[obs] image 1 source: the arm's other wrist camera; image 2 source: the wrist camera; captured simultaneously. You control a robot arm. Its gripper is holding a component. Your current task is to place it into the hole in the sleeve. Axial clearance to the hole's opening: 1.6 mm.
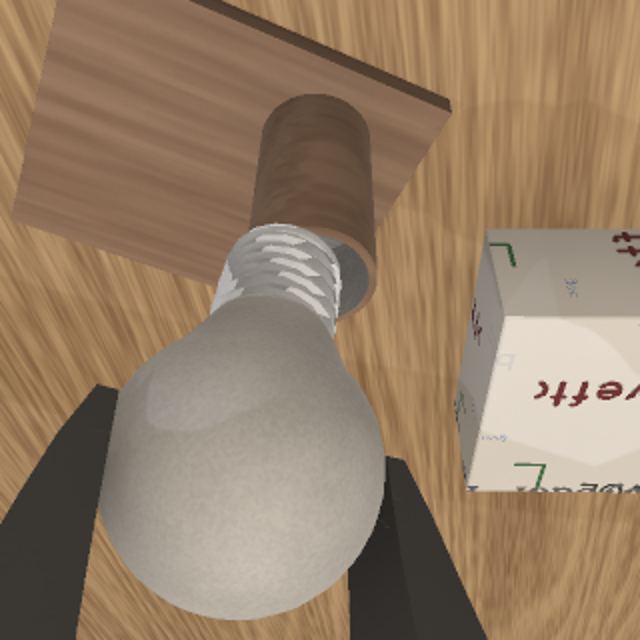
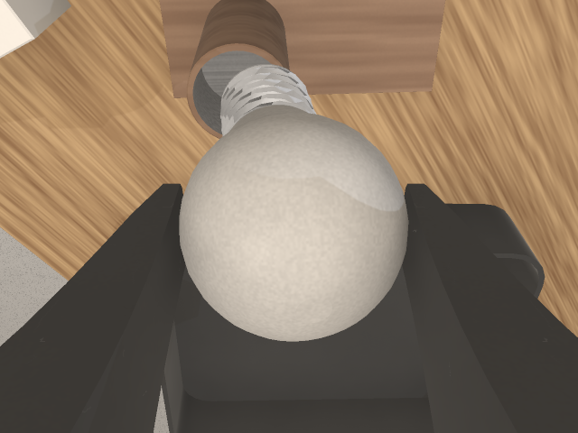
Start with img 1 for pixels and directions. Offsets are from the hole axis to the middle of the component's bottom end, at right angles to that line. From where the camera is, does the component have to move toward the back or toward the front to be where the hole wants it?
back

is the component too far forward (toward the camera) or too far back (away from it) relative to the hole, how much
too far forward, 4.2 mm

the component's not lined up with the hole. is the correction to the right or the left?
to the right

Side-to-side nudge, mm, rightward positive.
5.9 mm

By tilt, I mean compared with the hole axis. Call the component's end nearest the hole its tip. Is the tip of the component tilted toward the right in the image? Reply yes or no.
yes

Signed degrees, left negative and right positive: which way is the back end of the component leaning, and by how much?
-4°

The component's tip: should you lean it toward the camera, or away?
toward

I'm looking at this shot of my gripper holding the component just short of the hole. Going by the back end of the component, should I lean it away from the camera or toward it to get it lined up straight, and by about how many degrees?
Away from the camera, 5°

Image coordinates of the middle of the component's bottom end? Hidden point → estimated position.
(284, 269)

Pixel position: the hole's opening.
(310, 280)

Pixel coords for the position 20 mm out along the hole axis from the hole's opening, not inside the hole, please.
(307, 345)

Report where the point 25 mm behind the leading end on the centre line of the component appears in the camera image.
(268, 344)

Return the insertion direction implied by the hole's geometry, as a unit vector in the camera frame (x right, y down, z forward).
[0.03, -0.70, 0.72]

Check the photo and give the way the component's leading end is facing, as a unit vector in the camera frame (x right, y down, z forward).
[0.10, -0.62, 0.78]

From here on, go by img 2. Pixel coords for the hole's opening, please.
(239, 96)

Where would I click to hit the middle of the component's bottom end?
(264, 104)

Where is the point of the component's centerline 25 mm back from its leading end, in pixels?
(275, 150)

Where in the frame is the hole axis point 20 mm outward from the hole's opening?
(237, 127)

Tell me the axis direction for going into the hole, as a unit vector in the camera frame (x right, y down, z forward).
[-0.05, -0.59, 0.81]

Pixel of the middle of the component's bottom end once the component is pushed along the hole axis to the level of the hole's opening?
(264, 102)

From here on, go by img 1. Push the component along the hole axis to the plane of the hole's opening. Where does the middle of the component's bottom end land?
(284, 265)
